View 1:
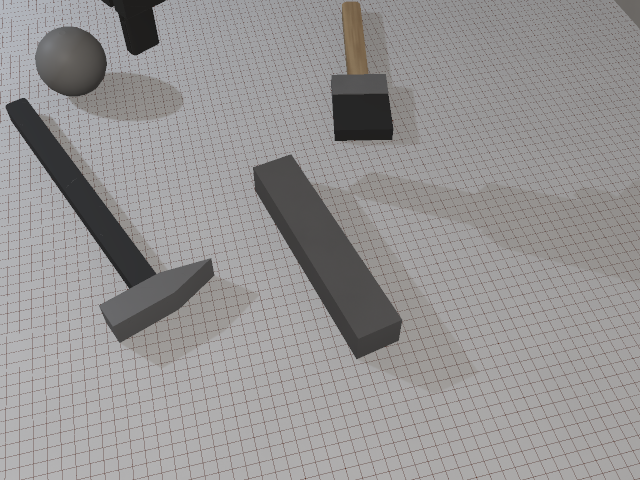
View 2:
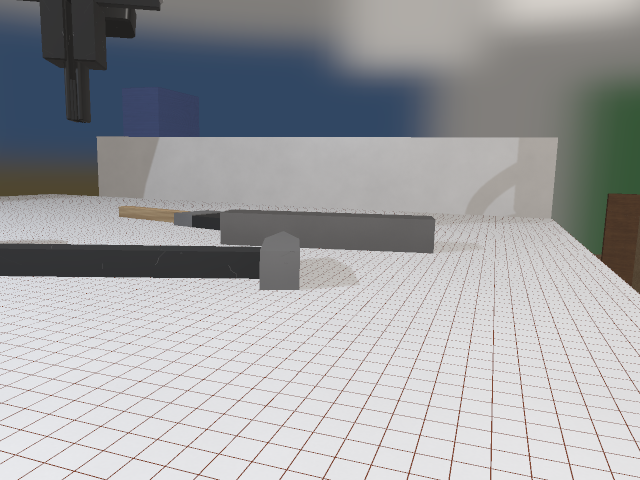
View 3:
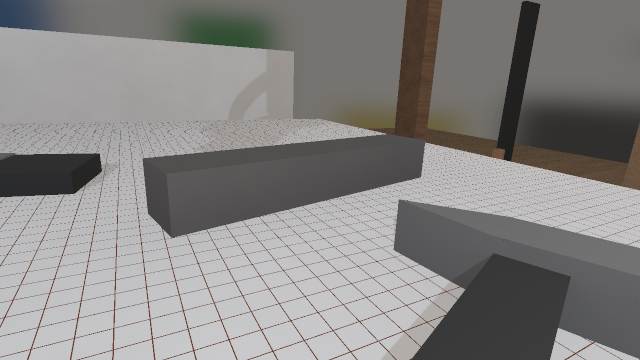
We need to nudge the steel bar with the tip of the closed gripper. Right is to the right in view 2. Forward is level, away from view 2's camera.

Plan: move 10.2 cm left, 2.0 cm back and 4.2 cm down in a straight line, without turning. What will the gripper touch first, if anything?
The ball
